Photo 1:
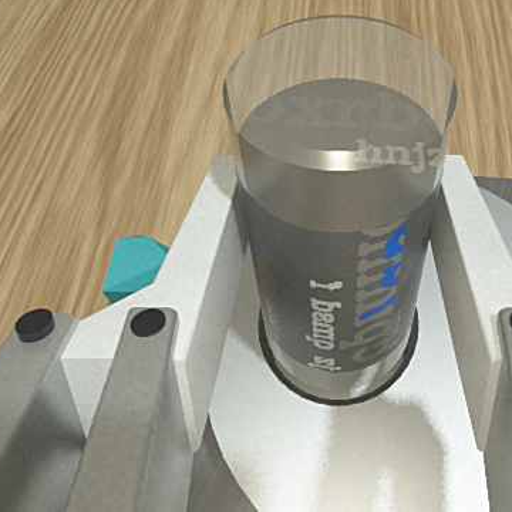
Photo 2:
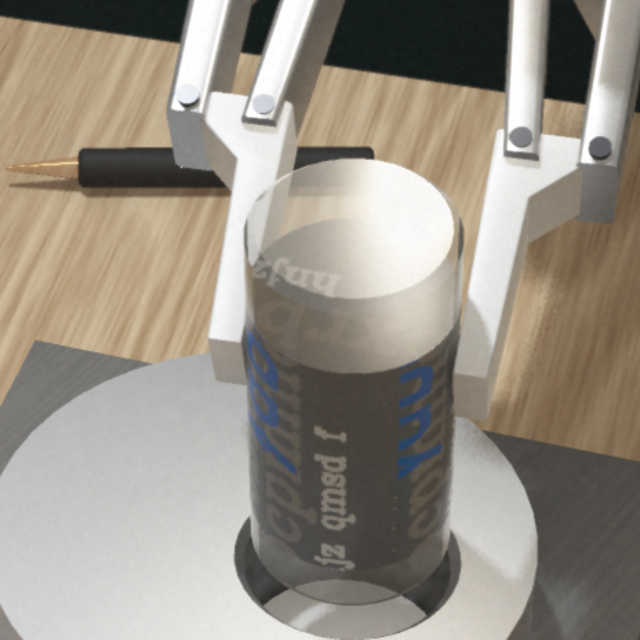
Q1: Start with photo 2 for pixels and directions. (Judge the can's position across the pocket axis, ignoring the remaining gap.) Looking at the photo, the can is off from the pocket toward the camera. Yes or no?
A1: No
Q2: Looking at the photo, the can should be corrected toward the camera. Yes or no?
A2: Yes
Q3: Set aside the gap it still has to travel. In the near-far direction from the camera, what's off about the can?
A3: It's too far from the camera.
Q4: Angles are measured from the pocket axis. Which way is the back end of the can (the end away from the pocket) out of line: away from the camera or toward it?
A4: Toward it
